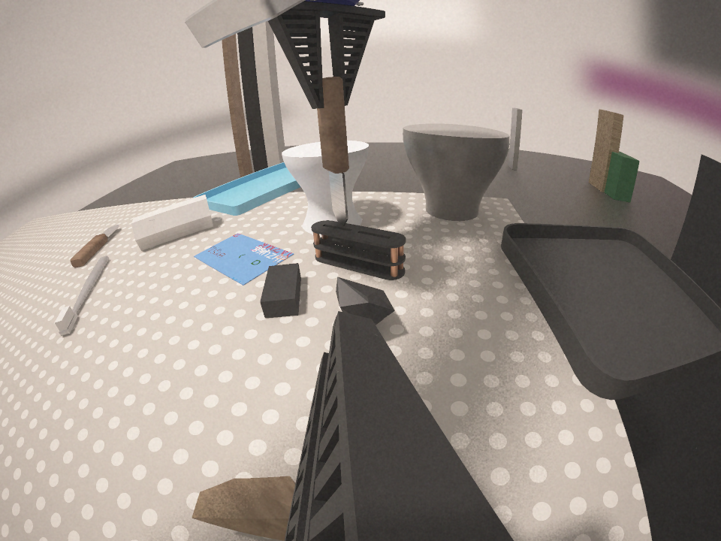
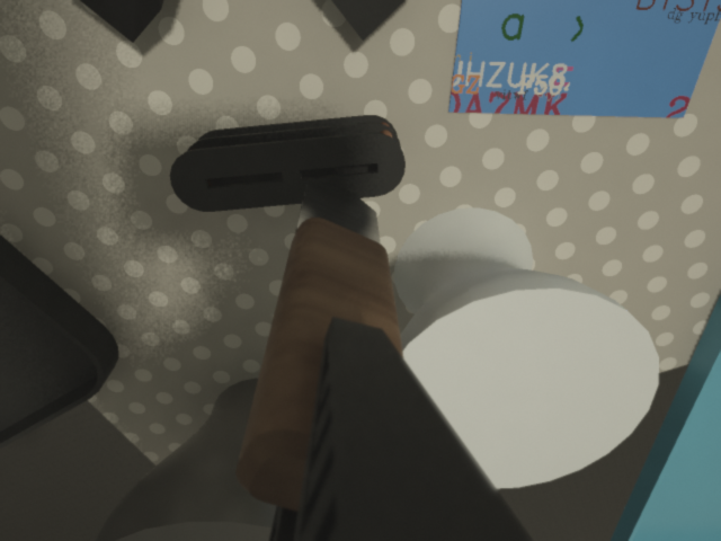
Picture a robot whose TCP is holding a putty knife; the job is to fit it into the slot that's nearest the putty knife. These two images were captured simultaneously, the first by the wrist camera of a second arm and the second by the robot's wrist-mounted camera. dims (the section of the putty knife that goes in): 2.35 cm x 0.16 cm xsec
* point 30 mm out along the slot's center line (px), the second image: (336, 207)
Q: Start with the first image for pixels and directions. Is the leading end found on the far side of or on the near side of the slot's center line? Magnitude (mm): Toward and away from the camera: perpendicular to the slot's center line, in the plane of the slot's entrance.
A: far side, 5 mm
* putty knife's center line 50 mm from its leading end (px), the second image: (339, 264)
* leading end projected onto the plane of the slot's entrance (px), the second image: (342, 189)
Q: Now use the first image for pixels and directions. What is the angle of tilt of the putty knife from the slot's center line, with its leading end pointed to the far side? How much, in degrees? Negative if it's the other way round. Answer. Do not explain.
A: 0
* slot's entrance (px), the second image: (339, 171)
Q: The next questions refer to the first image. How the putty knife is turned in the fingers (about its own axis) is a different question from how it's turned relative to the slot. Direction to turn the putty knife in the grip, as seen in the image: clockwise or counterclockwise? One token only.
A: counterclockwise
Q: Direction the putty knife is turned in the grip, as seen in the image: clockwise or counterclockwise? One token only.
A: clockwise
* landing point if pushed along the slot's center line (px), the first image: (341, 224)
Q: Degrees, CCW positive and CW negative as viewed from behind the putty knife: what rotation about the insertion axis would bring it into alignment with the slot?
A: 31°
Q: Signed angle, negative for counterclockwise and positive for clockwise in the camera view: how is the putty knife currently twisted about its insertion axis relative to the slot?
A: 31°
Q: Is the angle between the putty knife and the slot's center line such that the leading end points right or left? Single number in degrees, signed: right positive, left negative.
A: +1
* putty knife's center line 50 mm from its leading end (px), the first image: (335, 159)
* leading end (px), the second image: (342, 190)
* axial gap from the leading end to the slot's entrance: 1 mm
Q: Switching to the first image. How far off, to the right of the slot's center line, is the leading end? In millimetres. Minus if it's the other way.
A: +3
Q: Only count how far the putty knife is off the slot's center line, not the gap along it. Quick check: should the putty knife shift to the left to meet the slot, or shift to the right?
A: It should shift to the left.
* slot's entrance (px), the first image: (337, 227)
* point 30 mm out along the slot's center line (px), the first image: (333, 189)
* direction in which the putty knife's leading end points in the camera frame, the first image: [0.06, 0.84, 0.54]
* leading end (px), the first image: (341, 223)
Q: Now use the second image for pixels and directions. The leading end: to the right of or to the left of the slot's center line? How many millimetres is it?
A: right, 1 mm
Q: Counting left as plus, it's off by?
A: -1 mm
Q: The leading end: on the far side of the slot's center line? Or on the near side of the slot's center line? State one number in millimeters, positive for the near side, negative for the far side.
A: -6
